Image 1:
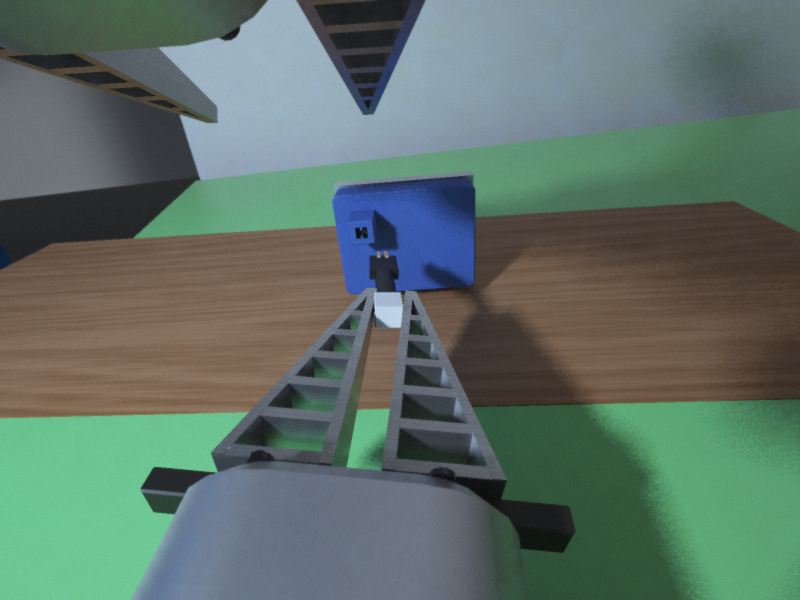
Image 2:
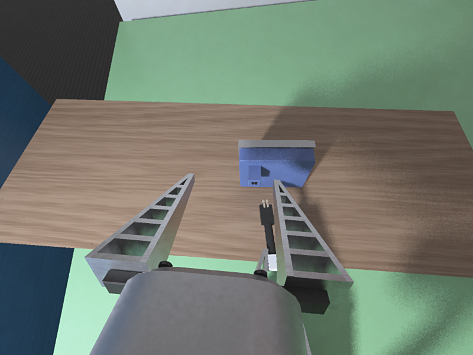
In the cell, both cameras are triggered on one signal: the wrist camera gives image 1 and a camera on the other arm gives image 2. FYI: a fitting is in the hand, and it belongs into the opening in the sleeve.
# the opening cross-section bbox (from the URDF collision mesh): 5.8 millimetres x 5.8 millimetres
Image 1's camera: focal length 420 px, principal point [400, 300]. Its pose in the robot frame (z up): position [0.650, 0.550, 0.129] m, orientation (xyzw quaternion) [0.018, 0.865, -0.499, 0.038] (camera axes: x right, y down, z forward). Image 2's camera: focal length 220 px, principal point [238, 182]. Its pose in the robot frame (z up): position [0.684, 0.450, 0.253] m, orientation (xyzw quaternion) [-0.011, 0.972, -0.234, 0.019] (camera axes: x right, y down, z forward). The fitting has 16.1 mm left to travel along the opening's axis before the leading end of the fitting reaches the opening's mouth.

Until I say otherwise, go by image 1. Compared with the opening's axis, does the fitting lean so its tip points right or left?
left
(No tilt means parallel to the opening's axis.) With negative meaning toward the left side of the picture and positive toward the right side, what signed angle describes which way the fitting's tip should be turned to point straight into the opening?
+3°
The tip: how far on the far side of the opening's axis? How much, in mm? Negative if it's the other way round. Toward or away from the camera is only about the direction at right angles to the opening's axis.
3.3
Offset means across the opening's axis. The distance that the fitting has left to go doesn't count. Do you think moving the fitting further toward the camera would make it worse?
No
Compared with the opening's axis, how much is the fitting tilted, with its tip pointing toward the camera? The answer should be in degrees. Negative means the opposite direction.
-7
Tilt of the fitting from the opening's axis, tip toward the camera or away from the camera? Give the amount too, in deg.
away, 7°
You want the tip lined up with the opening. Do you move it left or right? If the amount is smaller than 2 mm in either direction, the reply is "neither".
left
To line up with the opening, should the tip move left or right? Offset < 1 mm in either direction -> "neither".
left
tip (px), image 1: [382, 256]
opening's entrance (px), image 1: [361, 233]
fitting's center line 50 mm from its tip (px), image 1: [386, 298]
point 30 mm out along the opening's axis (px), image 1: [355, 257]
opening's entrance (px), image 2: [254, 183]
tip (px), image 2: [264, 200]
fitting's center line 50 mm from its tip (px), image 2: [271, 250]
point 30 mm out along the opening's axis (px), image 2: [254, 211]
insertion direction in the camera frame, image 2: [0.03, -0.89, 0.45]
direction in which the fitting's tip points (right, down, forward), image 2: [-0.06, -0.84, 0.54]
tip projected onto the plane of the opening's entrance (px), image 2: [264, 186]
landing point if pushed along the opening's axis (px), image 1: [383, 243]
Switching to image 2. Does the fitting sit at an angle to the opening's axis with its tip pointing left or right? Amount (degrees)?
left, 5°
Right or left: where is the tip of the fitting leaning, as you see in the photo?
left
